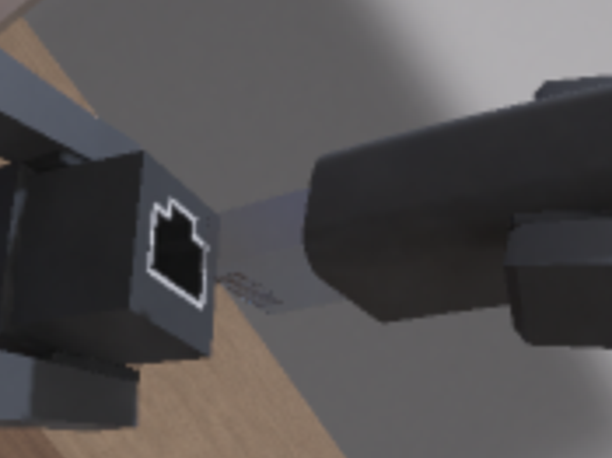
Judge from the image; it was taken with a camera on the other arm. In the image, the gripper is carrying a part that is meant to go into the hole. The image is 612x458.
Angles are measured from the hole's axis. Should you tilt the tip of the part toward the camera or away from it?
toward

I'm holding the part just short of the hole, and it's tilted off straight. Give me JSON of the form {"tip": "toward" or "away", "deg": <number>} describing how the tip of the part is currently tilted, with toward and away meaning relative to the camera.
{"tip": "away", "deg": 15}

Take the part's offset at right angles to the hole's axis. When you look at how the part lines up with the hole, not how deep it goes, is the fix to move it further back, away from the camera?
Yes

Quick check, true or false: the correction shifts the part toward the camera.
False

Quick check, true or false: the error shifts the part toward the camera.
True

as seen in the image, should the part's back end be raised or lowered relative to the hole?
it should be lowered.

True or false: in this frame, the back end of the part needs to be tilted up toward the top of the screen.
False

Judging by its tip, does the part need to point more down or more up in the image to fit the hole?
up

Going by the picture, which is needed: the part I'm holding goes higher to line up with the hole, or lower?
higher

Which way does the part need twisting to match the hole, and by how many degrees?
Counterclockwise, 7°

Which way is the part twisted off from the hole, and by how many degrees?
Clockwise, 7°
